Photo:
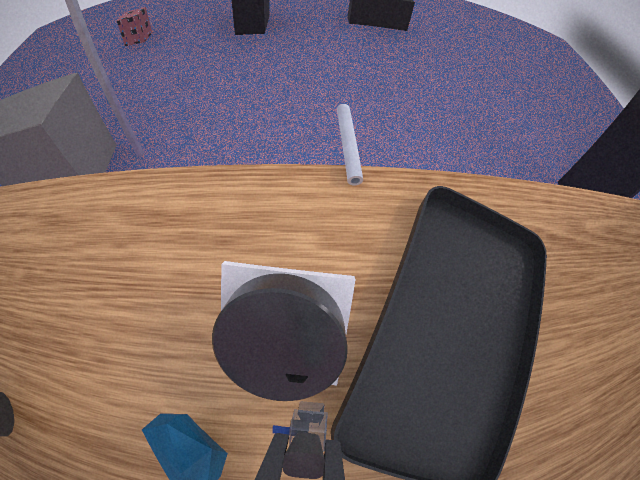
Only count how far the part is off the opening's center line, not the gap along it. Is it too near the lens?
No
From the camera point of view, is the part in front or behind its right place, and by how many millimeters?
Behind, 2.8 mm
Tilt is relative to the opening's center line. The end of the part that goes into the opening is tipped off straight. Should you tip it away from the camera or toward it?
toward
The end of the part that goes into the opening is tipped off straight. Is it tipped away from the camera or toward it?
away
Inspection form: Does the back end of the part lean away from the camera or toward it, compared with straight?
The back end leans 12° toward the camera.
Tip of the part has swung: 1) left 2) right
2
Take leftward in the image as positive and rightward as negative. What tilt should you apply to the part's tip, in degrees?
3°
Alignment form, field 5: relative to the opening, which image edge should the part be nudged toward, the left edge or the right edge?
Left edge
